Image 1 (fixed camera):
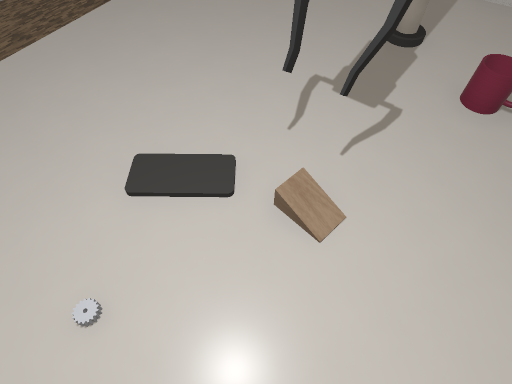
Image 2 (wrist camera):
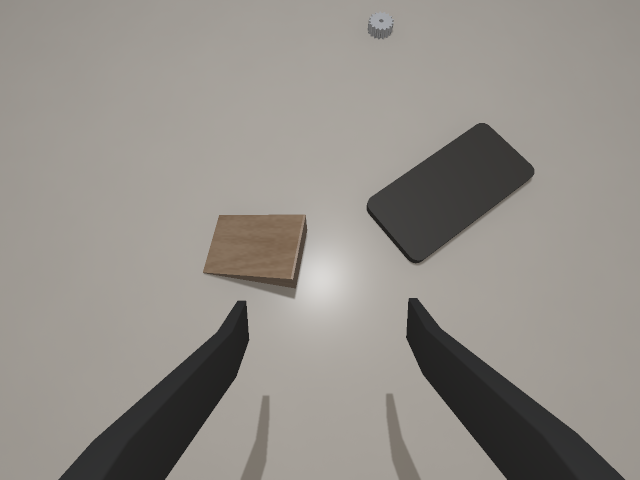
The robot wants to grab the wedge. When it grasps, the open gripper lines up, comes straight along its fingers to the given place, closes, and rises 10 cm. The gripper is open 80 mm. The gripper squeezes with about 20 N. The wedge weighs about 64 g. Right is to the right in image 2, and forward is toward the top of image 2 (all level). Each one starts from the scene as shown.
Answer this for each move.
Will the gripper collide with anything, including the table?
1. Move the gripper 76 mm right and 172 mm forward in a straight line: No
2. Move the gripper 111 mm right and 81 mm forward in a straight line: No
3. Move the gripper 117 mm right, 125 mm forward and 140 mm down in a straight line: Yes
